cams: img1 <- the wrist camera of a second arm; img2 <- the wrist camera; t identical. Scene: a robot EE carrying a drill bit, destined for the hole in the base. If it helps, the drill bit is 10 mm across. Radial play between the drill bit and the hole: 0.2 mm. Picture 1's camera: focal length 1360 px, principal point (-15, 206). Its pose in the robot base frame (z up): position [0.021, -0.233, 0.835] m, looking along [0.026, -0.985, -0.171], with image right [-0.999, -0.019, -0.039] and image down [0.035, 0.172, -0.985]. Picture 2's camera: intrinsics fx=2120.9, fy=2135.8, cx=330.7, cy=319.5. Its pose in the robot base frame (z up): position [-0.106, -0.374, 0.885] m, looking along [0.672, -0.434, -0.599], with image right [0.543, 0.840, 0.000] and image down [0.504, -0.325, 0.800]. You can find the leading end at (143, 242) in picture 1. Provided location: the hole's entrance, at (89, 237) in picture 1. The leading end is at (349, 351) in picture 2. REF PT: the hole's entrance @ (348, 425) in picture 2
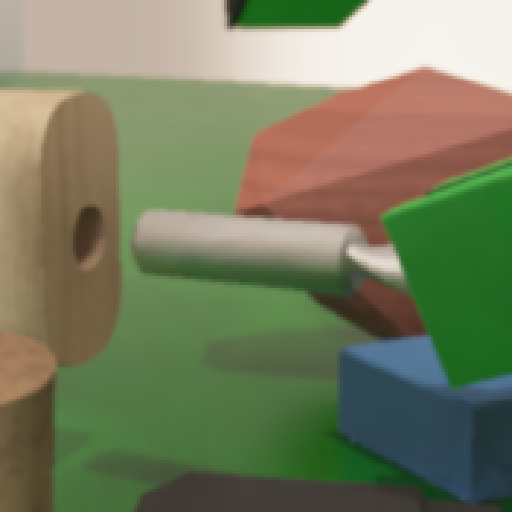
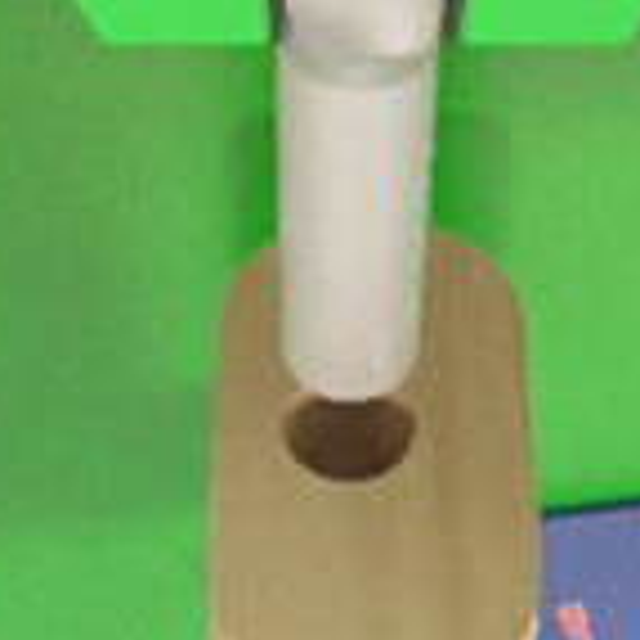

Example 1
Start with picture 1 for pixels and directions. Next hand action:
It's lined up and straight, so push it straight in.
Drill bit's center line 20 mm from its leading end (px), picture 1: (263, 252)
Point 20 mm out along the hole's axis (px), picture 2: (350, 265)
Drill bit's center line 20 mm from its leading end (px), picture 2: (354, 173)
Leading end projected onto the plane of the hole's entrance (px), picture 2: (349, 425)
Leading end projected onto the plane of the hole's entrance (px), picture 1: (89, 237)
